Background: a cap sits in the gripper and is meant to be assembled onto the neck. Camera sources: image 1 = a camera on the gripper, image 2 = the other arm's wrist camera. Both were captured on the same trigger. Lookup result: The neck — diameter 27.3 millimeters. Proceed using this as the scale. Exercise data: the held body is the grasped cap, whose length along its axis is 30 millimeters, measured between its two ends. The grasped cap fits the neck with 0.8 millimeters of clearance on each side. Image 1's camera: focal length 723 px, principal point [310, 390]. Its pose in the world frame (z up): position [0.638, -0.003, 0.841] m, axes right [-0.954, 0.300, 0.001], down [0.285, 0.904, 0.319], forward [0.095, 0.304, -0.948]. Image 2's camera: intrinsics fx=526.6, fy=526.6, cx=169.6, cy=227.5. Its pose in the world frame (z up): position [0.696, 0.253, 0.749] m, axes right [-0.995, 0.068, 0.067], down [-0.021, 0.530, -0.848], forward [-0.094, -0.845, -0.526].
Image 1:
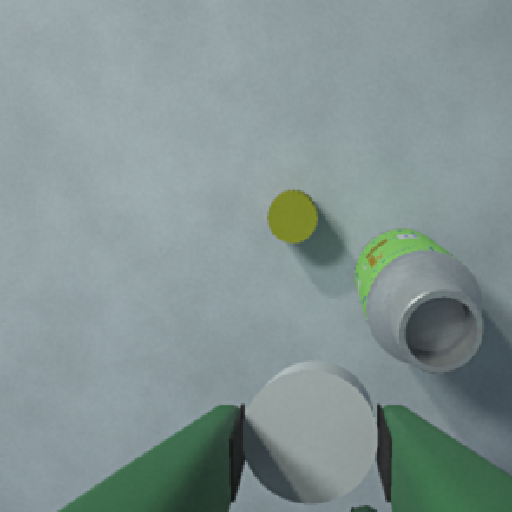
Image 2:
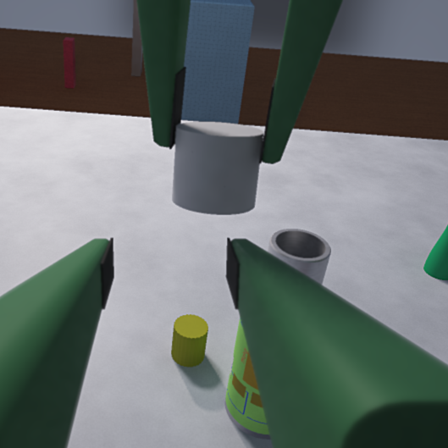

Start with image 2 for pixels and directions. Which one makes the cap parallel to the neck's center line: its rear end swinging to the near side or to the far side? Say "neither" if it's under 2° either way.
Near side
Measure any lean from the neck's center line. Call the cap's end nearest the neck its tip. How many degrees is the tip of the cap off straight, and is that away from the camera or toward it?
12°, toward the camera
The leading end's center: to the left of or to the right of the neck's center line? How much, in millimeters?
Left, 39.3 mm
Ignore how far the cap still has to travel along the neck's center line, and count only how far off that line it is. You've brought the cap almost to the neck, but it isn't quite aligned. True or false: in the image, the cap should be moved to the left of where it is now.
False
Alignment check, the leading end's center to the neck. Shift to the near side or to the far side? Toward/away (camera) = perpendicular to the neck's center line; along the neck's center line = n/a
Far side
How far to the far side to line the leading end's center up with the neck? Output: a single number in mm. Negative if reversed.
19.6
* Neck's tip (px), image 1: [441, 332]
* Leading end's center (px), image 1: [315, 418]
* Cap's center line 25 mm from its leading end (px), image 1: [310, 434]
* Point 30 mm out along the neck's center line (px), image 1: [460, 359]
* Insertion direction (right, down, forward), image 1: [0.00, -0.32, 0.95]
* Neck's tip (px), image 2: [300, 243]
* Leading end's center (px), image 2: [213, 202]
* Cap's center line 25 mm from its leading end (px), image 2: [218, 140]
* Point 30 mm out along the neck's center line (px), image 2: [314, 184]
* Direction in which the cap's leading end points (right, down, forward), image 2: [-0.06, 0.94, 0.34]
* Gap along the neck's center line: 24.1 mm
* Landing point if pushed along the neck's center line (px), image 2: [207, 251]
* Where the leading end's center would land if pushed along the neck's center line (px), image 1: [314, 392]
